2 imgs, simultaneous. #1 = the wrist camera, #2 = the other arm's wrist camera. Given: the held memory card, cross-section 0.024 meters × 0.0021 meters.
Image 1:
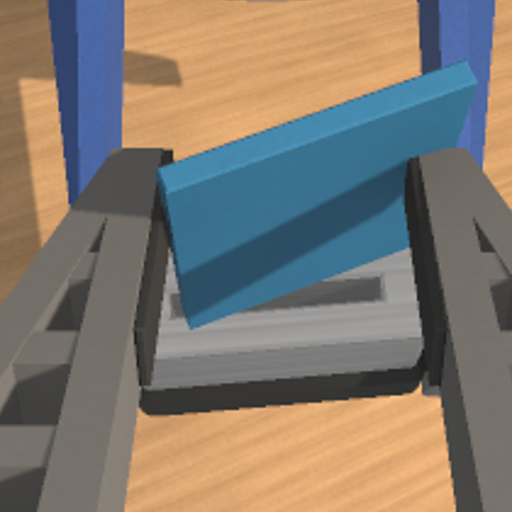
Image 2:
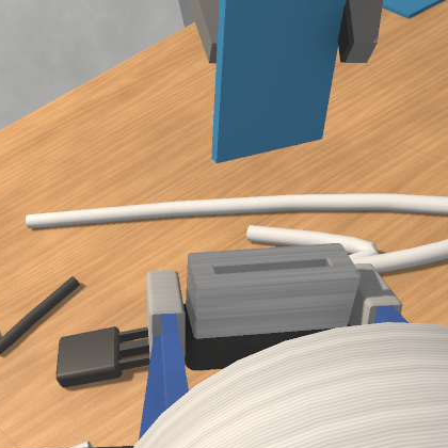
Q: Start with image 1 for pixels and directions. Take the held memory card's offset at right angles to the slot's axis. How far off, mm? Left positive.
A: -2.9 mm

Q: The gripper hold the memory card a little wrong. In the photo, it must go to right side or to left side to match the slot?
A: Left side

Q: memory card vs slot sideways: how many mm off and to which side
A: 2.9 mm, right

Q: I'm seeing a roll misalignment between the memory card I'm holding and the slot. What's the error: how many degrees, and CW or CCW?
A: 17.0° CCW

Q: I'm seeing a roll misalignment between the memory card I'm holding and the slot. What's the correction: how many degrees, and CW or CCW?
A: 17.0° CW

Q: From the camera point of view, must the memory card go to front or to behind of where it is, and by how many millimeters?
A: To behind, 6.0 mm

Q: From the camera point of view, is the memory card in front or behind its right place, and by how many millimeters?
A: In front, 6.0 mm

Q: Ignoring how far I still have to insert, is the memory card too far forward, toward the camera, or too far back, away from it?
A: It's too far forward.

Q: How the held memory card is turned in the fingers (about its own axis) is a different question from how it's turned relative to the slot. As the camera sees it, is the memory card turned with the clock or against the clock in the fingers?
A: against

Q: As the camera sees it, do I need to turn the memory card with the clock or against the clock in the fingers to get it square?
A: with

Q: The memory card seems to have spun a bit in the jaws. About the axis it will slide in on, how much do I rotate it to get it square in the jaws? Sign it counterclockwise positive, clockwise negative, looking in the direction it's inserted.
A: -22.3°
